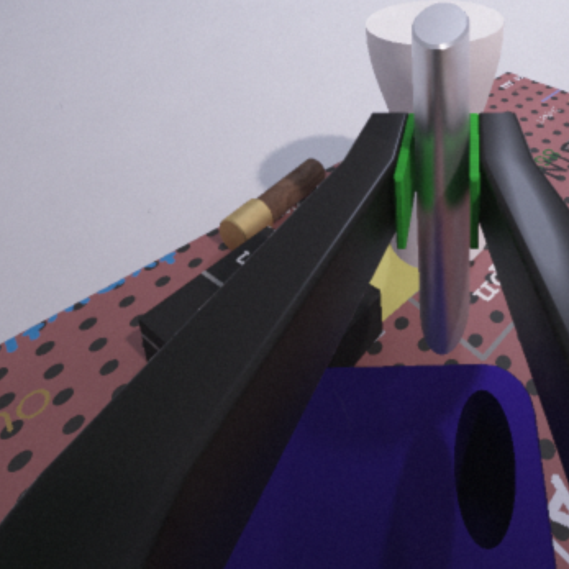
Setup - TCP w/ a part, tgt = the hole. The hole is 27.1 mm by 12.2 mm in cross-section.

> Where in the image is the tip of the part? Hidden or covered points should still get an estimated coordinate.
(445, 301)
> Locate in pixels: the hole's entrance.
(484, 459)
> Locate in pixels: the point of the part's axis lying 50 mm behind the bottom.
(442, 96)
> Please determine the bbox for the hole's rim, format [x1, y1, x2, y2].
[454, 390, 516, 547]
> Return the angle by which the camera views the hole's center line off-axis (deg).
32°
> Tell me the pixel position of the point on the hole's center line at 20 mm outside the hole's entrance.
(485, 381)
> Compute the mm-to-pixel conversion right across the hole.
5.0
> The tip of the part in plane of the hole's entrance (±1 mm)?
No
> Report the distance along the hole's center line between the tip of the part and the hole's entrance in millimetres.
20.4 mm
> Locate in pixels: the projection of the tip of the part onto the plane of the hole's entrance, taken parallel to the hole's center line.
(446, 372)
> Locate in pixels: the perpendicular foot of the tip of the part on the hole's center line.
(485, 379)
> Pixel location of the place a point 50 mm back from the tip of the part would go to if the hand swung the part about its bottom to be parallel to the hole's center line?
(442, 96)
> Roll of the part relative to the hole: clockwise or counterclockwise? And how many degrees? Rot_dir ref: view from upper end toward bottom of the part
Clockwise, 1°
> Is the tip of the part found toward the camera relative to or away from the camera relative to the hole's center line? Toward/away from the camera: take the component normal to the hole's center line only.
Away
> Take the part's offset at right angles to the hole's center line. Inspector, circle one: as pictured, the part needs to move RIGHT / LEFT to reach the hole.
Right
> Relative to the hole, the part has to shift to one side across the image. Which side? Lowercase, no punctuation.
right
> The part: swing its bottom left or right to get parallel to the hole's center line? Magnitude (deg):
0°
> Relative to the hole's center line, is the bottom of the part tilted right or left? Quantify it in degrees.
0°
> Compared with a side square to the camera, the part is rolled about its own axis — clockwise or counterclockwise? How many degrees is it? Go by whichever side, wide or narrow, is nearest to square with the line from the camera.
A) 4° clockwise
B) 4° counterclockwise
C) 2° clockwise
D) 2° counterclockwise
A
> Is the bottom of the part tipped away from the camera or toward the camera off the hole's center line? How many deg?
0°
